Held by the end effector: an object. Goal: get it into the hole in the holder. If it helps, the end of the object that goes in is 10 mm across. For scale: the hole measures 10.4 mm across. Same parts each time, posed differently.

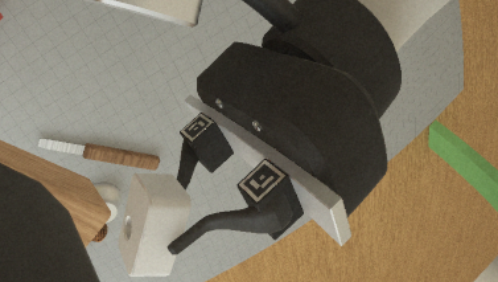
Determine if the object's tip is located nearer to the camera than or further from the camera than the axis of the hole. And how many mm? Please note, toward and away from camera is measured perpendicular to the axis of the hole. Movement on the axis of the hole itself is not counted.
nearer, 5.2 mm
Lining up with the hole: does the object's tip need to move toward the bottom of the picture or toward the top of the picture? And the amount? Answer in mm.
up, 2.3 mm
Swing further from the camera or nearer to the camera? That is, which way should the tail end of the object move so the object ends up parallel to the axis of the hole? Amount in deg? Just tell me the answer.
further, 24°
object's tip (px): (101, 232)
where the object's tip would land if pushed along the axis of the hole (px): (130, 233)

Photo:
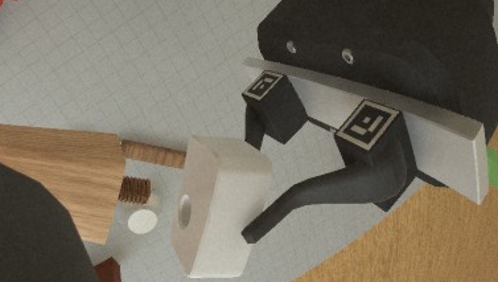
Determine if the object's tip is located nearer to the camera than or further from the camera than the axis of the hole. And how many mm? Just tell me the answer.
further, 10.8 mm
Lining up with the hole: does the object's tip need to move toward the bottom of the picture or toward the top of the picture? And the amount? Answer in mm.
down, 6.5 mm
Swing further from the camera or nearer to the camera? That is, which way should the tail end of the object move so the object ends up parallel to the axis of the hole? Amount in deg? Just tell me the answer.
nearer, 1°
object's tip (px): (147, 192)
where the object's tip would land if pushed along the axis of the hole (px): (175, 193)

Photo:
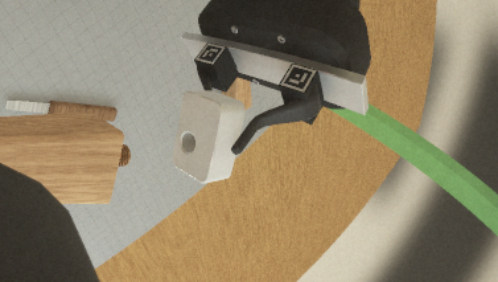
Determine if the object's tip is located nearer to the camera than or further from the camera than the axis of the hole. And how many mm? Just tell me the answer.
nearer, 4.4 mm
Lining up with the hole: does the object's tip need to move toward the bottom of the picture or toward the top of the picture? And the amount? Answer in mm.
up, 2.4 mm
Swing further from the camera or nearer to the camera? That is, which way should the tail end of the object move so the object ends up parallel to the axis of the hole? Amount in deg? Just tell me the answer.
nearer, 1°
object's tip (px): (124, 155)
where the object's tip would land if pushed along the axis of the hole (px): (193, 146)

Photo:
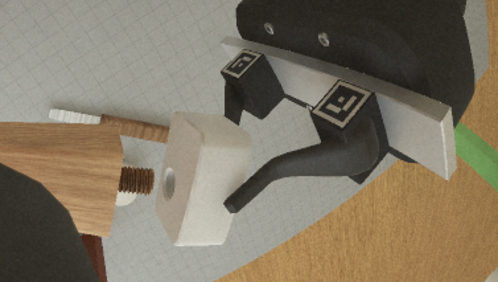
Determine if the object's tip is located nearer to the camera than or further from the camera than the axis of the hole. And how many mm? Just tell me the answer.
nearer, 1.9 mm
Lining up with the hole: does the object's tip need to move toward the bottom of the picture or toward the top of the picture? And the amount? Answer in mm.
down, 0.6 mm
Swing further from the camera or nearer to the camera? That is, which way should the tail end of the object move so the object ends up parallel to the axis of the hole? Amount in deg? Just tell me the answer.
nearer, 8°
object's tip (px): (151, 182)
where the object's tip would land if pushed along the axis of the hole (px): (170, 182)

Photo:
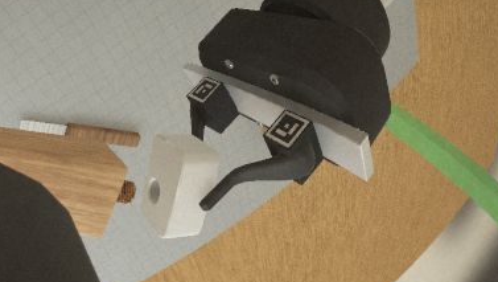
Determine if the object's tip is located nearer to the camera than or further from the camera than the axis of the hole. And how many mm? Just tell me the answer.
nearer, 12.0 mm
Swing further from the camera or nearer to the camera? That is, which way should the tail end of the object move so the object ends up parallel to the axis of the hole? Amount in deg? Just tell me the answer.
further, 4°
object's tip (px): (130, 192)
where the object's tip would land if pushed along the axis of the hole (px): (166, 190)

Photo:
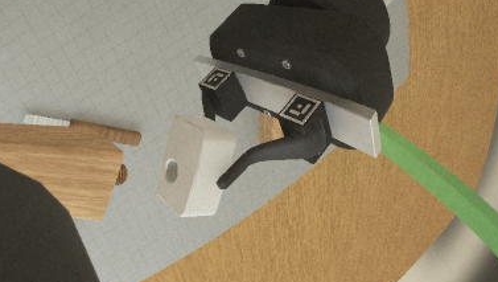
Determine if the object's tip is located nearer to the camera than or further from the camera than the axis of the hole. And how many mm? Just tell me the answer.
further, 0.2 mm
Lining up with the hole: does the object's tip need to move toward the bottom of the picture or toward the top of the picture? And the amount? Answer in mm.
up, 1.7 mm
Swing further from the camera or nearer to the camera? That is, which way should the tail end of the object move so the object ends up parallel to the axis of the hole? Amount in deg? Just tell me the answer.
further, 9°
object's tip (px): (121, 174)
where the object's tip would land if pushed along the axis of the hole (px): (170, 174)

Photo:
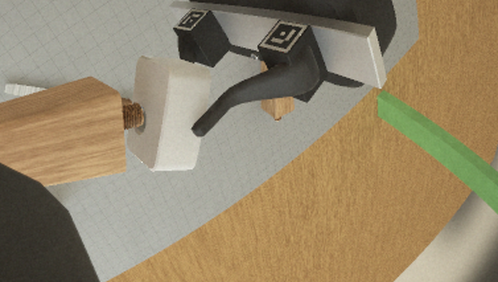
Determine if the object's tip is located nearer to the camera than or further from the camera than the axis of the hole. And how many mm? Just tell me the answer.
nearer, 4.1 mm
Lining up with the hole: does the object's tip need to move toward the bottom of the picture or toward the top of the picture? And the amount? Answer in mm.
down, 2.5 mm
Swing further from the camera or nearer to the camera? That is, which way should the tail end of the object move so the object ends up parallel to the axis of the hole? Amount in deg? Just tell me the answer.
nearer, 3°
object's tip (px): (139, 114)
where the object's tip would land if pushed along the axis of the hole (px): (144, 114)

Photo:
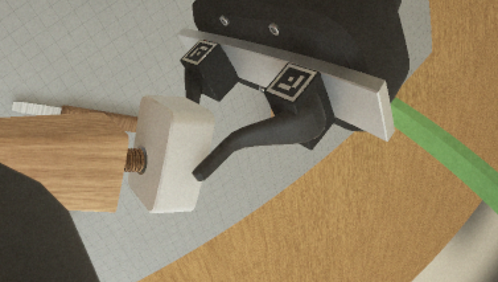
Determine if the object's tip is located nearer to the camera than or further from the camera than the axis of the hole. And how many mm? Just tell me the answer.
0.0 mm
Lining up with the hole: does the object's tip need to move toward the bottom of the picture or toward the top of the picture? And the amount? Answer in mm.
0.0 mm
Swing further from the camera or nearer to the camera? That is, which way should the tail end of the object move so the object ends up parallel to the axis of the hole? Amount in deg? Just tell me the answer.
0°
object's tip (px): (140, 160)
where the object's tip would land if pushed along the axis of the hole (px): (140, 159)
